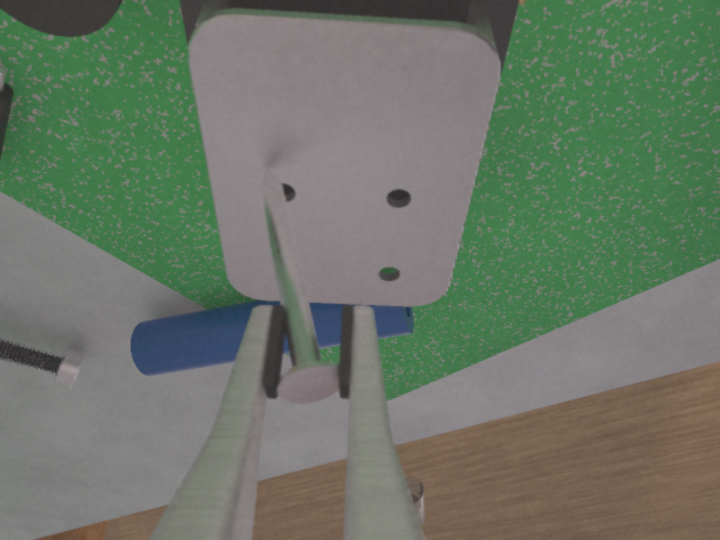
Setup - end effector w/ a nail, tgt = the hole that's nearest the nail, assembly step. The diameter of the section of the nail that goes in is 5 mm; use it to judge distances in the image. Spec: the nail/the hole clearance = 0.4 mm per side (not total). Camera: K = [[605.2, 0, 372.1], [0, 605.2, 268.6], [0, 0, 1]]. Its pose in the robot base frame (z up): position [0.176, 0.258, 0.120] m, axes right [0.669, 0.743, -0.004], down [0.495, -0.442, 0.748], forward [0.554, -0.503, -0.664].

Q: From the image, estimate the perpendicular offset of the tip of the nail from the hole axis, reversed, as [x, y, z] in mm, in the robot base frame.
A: [7.5, -3.1, 0.0]

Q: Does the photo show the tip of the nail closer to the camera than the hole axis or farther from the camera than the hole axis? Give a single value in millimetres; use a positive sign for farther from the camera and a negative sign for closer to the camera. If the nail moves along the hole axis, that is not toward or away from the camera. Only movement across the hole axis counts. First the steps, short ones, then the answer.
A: Tip at (266, 167), hole at (283, 193)
Gap along the axis ≈ 0.2 mm
Pushed straight in, it lands at (266, 166)
Its miss has a component of 22.8 px closer to the camera
Scale that way ≈ 3.38 px/mm
Offset = 22.8 / 3.38 = 6.7 mm
So: -6.7

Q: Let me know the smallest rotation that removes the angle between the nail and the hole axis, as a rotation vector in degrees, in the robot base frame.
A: [10, -10, 0]

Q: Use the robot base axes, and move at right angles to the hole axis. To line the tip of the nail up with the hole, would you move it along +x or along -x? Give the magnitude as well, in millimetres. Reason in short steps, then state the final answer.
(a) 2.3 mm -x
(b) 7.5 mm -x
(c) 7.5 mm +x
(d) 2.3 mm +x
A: Move right ≈ 4.5 mm, along [0.83, 0.56, 0.00]
Move farther from the camera ≈ 6.7 mm, along [0.56, -0.83, 0.00]
x: 4.5 × 0.83 + 6.7 × 0.56 = 7.5 mm
So: c

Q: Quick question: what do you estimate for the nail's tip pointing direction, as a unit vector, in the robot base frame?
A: [-0.17, -0.17, -0.97]
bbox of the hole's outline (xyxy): [270, 183, 295, 202]
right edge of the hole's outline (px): (295, 195)
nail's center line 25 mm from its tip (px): (283, 248)
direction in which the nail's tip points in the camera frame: [-0.24, -0.73, 0.63]
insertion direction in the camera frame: [0.00, -0.75, 0.66]
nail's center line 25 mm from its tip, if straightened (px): (251, 250)
